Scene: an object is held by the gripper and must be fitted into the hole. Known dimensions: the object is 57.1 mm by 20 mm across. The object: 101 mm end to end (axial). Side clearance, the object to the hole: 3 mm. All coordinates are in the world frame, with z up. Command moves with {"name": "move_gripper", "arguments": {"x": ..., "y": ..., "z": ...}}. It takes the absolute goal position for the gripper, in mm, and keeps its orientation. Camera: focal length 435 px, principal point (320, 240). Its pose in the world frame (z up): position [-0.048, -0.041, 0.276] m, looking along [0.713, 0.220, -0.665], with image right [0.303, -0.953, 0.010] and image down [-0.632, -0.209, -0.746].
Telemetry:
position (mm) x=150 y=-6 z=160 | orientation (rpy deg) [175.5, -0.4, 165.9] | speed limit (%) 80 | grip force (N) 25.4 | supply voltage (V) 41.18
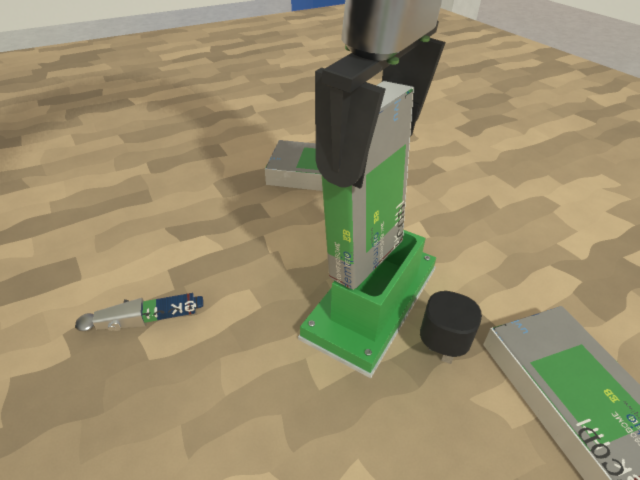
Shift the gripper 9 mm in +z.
{"name": "move_gripper", "arguments": {"x": 150, "y": -6, "z": 169}}
